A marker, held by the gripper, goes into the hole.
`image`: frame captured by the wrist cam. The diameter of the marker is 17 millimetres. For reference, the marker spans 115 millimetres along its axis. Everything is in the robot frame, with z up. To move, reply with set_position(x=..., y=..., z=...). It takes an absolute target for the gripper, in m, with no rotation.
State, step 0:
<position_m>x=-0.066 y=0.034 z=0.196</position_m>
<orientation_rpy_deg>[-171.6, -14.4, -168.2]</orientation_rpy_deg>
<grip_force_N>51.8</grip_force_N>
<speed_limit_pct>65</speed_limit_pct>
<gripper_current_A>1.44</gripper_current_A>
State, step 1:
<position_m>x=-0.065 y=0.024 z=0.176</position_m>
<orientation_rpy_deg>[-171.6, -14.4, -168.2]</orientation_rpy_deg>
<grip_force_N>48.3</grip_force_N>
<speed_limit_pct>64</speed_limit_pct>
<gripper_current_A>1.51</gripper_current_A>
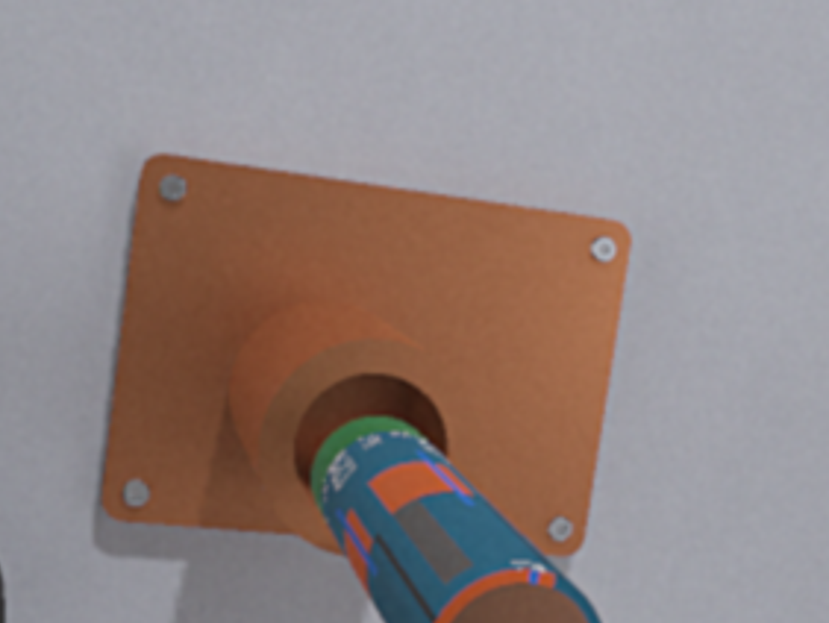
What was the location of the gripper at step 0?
x=-0.066 y=0.034 z=0.196

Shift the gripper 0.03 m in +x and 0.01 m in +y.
set_position(x=-0.035, y=0.034, z=0.176)

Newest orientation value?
[-171.6, -14.4, -168.2]
